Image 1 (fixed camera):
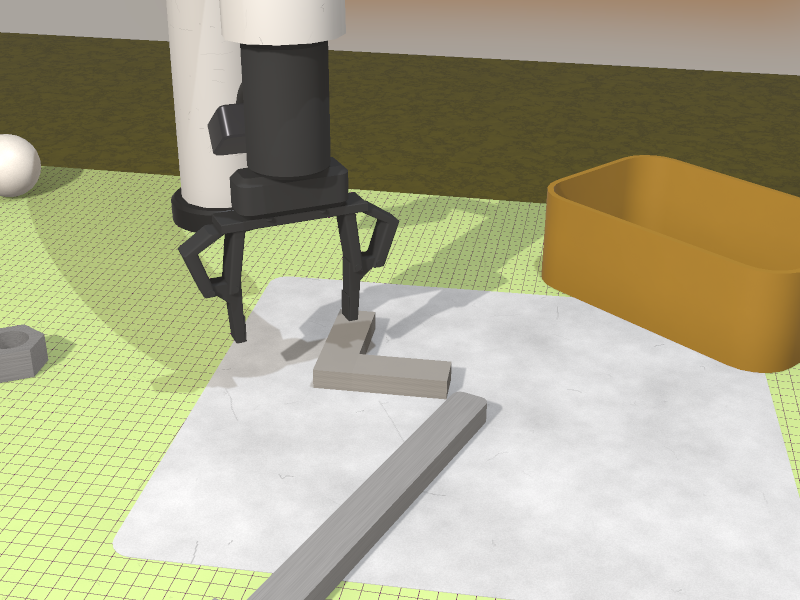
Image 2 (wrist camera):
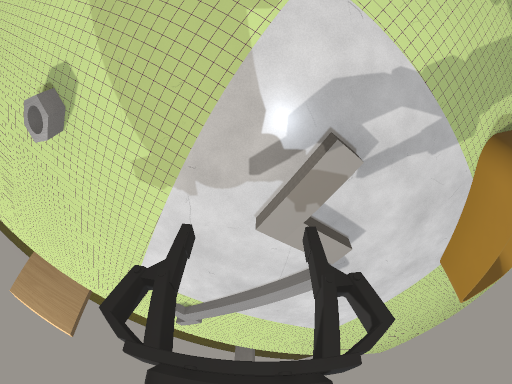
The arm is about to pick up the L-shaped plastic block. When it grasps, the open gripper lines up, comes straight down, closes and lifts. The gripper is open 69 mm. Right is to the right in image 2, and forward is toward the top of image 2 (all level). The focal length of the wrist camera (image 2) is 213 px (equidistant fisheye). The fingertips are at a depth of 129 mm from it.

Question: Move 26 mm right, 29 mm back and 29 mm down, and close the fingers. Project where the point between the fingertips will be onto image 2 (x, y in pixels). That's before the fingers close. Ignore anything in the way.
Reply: (283, 232)

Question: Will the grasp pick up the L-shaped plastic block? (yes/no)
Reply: no

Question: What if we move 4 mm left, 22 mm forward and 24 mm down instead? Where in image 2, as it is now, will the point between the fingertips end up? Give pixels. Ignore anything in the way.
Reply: (243, 182)

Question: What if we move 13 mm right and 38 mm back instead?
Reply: (267, 268)

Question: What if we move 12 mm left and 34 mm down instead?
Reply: (234, 199)

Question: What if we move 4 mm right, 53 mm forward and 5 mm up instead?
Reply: (254, 158)

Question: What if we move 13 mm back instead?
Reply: (248, 246)

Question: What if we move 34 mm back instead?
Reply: (249, 265)
